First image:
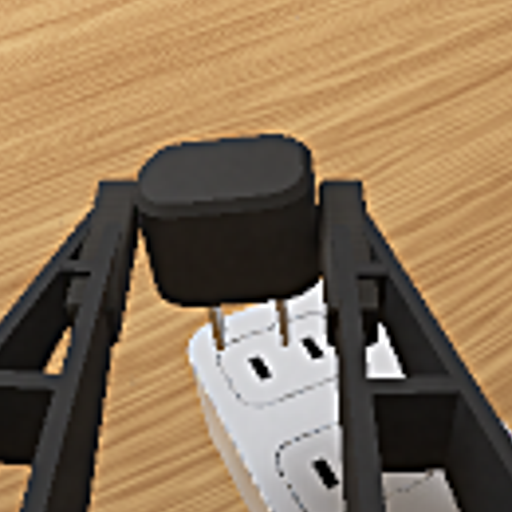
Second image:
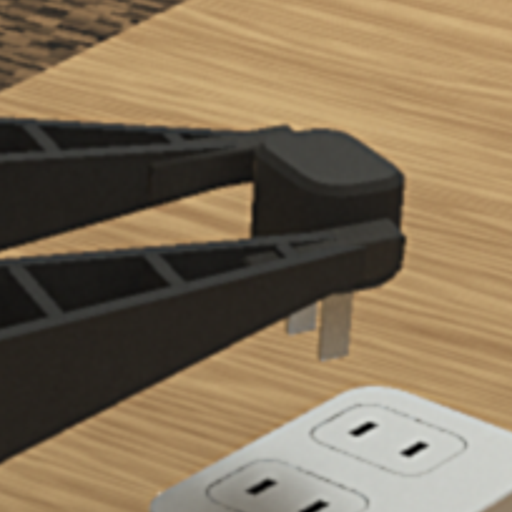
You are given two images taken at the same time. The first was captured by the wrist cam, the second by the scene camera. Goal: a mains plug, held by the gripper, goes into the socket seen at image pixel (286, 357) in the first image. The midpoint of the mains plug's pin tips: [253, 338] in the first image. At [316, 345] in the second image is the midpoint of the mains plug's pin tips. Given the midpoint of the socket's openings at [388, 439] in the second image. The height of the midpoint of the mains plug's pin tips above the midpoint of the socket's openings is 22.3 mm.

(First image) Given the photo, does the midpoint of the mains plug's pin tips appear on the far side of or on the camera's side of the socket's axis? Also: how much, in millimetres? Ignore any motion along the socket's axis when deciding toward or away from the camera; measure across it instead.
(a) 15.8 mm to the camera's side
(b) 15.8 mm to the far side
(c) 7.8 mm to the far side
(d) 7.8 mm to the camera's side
a

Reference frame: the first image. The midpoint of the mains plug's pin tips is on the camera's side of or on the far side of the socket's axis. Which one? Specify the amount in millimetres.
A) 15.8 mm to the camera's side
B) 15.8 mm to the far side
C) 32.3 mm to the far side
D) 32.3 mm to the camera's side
A

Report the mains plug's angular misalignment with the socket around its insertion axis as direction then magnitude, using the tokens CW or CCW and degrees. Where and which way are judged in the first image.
CW 23
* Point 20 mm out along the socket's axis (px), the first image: [275, 291]
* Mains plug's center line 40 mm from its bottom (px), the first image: [221, 167]
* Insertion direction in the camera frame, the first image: [0.12, 0.88, 0.46]
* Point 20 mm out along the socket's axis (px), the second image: [396, 349]
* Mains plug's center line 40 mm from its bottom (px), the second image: [330, 156]
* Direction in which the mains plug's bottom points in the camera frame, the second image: [-0.05, 0.89, 0.46]
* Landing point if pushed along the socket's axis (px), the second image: [308, 445]
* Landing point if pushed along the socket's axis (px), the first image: [268, 413]
